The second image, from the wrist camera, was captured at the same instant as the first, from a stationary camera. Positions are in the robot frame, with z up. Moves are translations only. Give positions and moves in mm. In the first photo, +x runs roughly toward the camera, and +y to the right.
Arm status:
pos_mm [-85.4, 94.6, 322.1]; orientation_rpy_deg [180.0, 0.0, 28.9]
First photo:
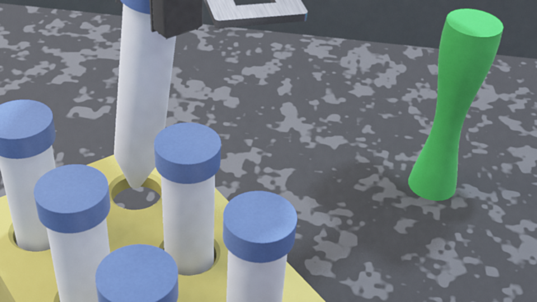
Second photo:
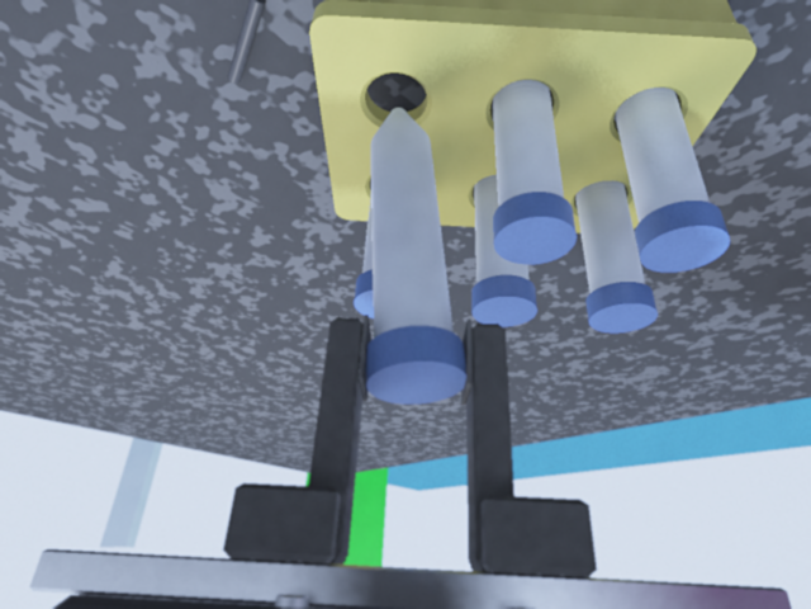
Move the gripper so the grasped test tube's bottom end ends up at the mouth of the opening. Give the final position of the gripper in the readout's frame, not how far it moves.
[-86.5, 94.8, 318.2]
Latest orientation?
[180.0, 0.0, 28.9]
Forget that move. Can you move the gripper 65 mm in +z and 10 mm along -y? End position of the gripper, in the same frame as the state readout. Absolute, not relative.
[-85.4, 84.6, 387.1]
